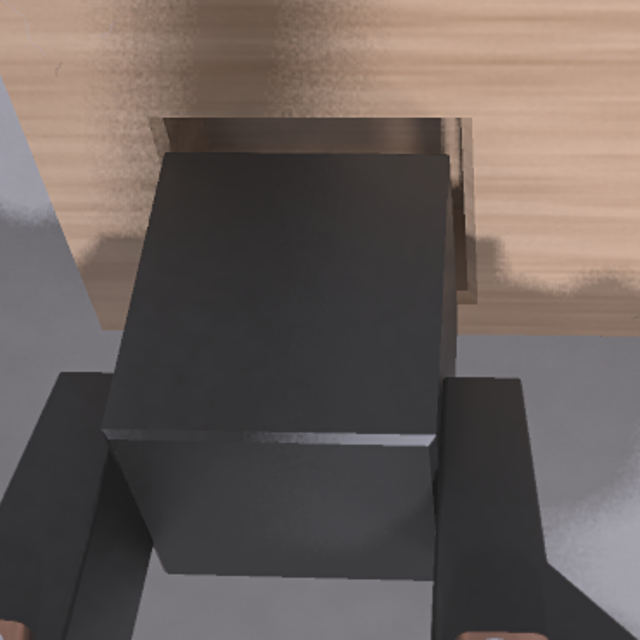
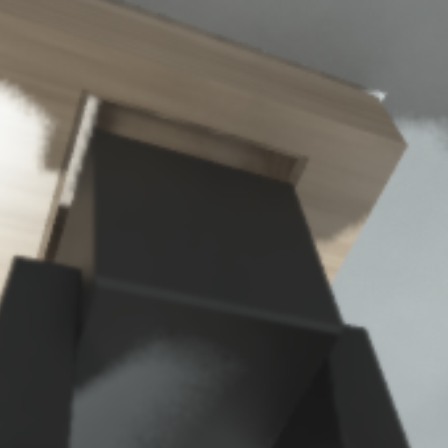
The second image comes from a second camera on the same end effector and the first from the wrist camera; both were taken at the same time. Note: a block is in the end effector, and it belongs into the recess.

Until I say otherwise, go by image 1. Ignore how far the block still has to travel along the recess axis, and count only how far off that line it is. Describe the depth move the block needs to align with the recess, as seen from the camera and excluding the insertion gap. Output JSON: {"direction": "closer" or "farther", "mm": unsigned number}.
{"direction": "farther", "mm": 0.8}
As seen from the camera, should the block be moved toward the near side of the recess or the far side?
far
